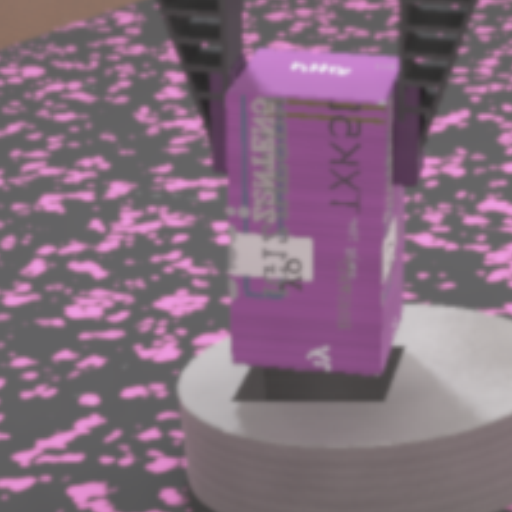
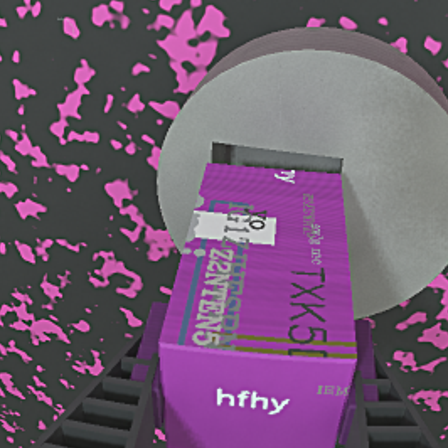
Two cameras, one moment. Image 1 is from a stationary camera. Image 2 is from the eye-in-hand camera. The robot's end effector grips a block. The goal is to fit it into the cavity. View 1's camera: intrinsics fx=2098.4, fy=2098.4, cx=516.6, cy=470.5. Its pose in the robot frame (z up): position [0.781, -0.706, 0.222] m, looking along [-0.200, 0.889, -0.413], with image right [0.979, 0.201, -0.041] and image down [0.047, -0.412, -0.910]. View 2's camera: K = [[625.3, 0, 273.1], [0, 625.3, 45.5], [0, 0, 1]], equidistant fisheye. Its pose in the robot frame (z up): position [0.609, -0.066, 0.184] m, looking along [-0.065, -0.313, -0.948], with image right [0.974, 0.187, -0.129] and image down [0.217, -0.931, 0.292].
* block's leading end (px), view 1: [319, 341]
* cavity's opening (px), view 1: [320, 372]
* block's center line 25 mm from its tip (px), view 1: [319, 257]
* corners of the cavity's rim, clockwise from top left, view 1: [261, 345], [406, 345], [384, 401], [230, 402]
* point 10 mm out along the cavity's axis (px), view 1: [318, 339]
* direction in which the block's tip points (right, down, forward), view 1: [-0.04, 0.89, 0.46]
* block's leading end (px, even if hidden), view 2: [269, 221]
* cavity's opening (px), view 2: [272, 206]
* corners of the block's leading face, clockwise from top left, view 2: [209, 163], [338, 174], [323, 272], [207, 262]
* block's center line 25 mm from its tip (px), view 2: [265, 271]
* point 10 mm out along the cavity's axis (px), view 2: [268, 222]
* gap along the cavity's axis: 0.010 m
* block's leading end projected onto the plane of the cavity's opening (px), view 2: [273, 206]
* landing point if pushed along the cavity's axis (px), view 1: [322, 372]
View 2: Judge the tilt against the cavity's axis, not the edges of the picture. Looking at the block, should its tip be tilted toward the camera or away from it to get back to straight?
away
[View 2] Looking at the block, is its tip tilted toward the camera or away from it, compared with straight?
toward
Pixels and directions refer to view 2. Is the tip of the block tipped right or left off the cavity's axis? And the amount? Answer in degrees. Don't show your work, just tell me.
5° left
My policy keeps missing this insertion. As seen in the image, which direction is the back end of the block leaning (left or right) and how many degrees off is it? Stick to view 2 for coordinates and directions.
Right, 5 degrees
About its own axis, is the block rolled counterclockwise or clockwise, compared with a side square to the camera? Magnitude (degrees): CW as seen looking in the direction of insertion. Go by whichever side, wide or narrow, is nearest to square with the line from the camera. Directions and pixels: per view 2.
0°
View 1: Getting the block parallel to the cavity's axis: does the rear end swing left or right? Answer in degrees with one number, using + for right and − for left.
-4
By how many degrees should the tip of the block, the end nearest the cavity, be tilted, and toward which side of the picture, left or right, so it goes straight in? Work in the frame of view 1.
4° to the right
